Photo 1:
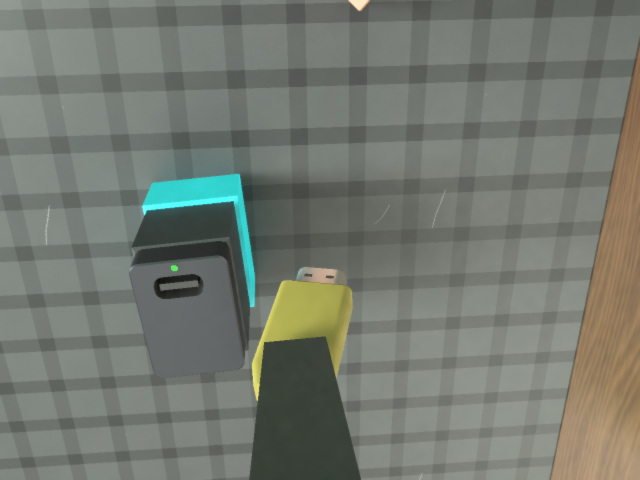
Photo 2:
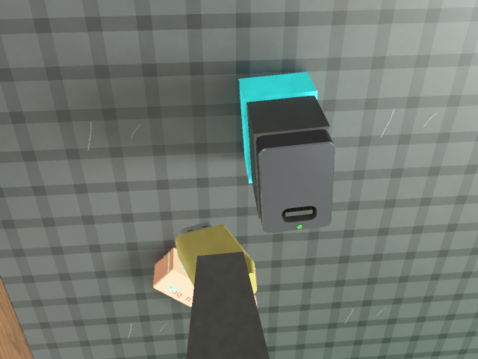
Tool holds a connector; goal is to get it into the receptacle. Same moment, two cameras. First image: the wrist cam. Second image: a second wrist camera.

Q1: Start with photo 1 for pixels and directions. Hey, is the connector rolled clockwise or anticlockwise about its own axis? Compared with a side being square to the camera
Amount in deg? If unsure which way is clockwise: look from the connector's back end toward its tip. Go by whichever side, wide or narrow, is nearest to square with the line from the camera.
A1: 16.1° anticlockwise
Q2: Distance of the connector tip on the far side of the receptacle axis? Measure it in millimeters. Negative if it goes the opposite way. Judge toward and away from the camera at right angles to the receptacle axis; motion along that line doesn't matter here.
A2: -7.6
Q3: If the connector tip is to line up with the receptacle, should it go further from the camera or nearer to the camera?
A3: Further
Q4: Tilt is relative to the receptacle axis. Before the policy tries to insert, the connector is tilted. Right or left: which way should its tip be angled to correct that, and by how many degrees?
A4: Left, 14.6 degrees
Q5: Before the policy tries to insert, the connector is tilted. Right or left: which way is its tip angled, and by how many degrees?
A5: Right, 14.6 degrees
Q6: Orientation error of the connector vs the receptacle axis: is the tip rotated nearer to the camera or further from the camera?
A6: Nearer
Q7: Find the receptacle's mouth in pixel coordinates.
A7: (178, 286)
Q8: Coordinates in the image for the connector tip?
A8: (322, 276)
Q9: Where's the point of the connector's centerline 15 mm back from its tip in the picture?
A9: (311, 312)
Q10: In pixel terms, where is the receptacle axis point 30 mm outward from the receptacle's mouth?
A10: (164, 345)
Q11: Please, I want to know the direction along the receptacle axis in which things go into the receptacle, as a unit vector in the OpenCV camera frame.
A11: [-0.08, -0.45, 0.89]
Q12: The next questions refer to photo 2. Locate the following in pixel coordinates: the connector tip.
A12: (196, 232)
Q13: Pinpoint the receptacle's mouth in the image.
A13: (299, 214)
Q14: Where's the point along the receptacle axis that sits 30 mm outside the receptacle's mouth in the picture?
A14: (314, 265)
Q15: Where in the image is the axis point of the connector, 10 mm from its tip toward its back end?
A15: (203, 243)
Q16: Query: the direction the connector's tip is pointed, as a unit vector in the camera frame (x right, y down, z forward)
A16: [-0.35, -0.33, 0.88]
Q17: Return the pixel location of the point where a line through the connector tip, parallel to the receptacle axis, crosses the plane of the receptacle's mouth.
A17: (196, 226)
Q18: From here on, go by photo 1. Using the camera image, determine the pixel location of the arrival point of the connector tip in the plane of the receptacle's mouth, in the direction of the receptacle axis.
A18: (321, 270)
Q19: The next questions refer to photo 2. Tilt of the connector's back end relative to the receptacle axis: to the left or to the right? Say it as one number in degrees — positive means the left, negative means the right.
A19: -17.7
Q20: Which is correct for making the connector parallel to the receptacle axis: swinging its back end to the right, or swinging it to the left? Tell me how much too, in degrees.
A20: 17.7° left
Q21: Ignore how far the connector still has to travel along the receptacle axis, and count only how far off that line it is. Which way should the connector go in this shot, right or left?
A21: It should go right.
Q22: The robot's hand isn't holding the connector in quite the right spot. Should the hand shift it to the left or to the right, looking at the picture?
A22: It should shift it to the right.
